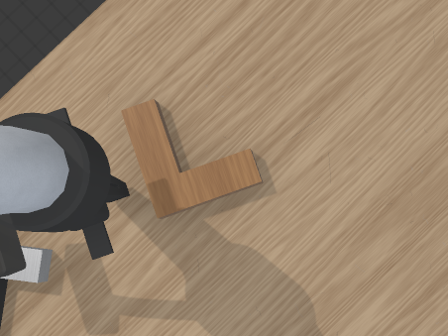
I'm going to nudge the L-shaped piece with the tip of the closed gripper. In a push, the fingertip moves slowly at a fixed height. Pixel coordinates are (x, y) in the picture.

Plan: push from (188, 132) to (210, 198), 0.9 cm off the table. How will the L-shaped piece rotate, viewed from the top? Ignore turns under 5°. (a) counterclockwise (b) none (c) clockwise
c
